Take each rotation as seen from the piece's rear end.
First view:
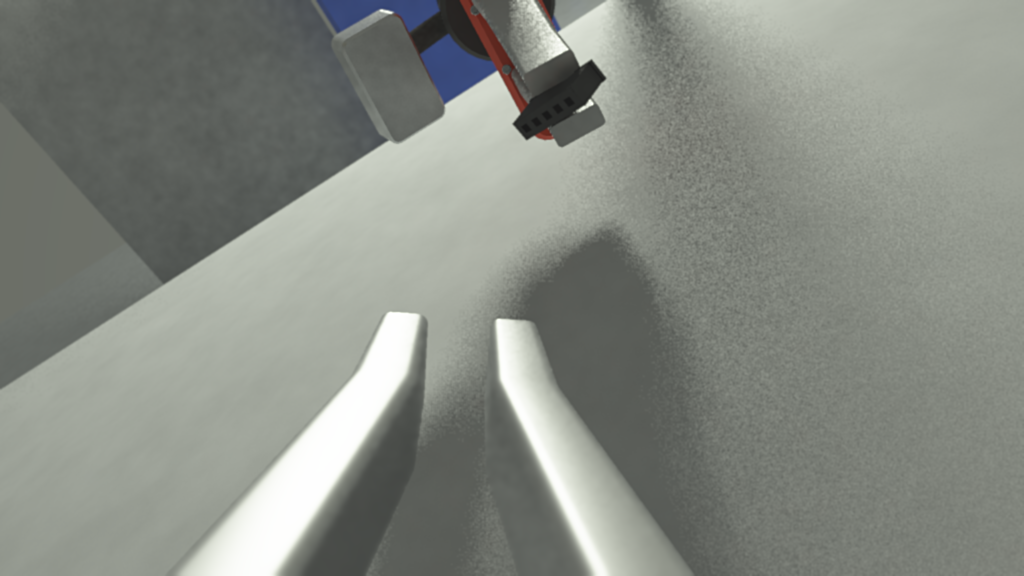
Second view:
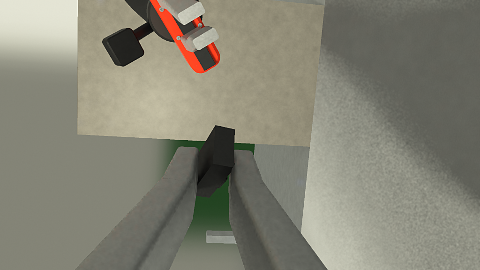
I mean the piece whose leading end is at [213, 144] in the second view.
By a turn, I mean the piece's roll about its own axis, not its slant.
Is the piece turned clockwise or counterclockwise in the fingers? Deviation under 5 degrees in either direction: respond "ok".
clockwise
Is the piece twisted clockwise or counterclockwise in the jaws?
clockwise
